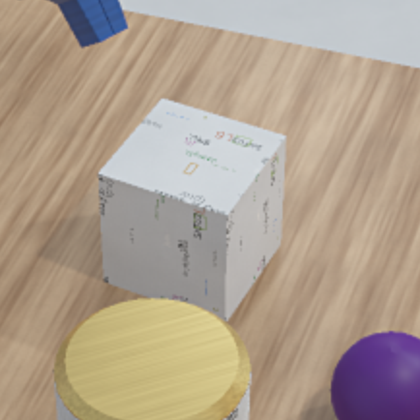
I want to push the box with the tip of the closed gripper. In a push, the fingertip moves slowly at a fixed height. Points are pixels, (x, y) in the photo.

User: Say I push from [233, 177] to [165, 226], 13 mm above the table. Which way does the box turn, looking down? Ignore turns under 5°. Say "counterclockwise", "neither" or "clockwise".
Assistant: counterclockwise

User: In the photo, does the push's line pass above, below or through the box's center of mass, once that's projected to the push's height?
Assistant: Above it

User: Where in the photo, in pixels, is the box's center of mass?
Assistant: [193, 210]

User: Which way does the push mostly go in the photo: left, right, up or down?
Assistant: left
